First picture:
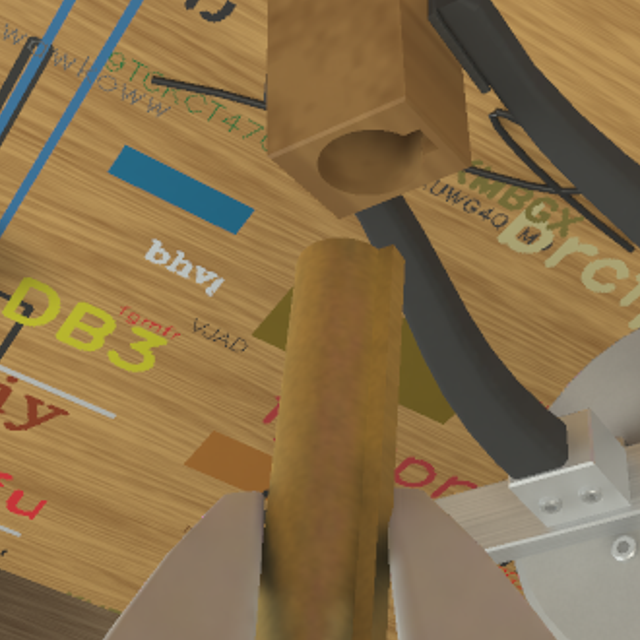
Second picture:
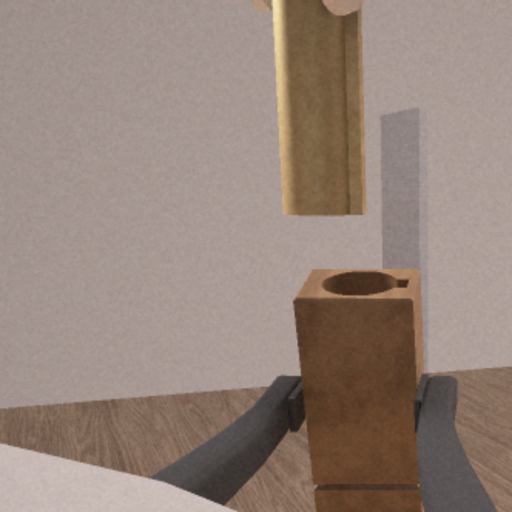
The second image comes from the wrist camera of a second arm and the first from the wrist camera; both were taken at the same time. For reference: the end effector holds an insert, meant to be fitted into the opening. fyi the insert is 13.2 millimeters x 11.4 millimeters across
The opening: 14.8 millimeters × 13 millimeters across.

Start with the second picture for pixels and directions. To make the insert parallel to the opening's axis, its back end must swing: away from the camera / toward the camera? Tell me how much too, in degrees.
10° toward
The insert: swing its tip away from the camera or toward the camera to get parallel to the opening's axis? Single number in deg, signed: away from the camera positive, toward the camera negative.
10
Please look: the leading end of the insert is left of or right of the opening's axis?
Left
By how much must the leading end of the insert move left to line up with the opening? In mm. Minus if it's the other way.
-5.8
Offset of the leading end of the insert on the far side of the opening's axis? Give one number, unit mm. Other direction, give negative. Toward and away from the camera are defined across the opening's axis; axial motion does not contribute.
-0.9
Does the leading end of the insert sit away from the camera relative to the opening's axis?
No
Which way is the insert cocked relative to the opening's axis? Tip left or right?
Left
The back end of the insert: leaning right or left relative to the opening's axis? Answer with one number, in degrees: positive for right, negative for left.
3
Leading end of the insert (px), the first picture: (343,270)
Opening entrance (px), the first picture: (370,163)
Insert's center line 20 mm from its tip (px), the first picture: (331,403)
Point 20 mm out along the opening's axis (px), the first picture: (376,302)
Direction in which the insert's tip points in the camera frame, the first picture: [0.06, -0.72, 0.69]
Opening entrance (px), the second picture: (359,282)
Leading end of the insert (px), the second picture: (319,213)
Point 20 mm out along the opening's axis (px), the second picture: (351,165)
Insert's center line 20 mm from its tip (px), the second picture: (313,83)
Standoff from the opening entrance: 12.5 mm
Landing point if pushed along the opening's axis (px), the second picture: (325,286)
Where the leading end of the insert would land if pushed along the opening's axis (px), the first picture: (340,186)
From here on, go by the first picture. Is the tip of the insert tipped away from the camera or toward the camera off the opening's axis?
Away
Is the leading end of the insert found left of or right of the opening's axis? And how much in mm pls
3.7 mm left
